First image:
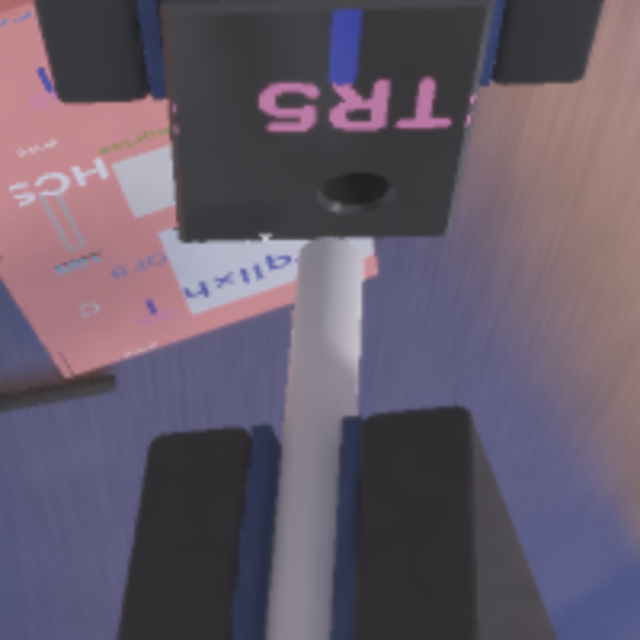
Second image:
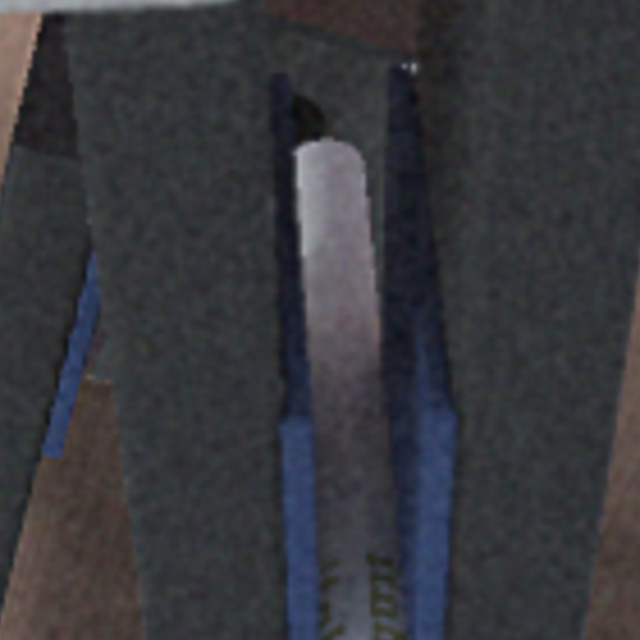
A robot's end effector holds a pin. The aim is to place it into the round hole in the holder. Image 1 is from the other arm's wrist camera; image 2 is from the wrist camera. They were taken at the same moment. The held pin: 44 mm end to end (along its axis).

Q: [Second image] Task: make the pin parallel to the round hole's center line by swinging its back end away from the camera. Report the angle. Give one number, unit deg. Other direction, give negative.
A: -12.3
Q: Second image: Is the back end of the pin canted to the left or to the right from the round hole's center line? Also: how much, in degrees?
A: Right, 4.3 degrees
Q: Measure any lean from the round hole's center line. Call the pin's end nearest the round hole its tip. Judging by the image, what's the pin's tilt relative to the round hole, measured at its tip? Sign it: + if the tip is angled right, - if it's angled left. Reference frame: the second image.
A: -4.3°
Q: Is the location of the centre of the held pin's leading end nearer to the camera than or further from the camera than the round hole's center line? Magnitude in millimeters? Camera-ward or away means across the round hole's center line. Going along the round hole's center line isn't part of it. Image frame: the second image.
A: Nearer, 0.5 mm
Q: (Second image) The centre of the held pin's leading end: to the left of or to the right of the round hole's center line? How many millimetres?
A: Right, 2.3 mm
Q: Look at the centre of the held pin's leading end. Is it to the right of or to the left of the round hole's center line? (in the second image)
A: Right
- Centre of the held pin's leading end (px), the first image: (331, 252)
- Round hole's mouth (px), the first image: (356, 193)
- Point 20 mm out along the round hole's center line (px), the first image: (382, 469)
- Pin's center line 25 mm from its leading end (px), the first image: (309, 593)
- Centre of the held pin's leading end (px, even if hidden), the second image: (324, 161)
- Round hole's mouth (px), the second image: (287, 132)
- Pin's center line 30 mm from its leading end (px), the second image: (356, 572)
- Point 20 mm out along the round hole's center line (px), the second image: (278, 322)
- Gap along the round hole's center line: 4.0 mm
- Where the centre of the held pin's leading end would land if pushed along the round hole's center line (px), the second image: (325, 127)
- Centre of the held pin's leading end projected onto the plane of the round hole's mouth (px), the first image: (327, 202)
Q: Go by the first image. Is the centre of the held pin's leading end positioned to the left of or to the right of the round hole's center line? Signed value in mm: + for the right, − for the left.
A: -2.1
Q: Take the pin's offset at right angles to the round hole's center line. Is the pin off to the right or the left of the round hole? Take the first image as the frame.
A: It's off to the left.
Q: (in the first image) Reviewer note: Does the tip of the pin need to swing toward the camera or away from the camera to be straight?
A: The tip needs to swing 11.4° toward the camera.
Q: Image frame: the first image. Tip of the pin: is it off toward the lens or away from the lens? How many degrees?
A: Away from the lens, 11.4°
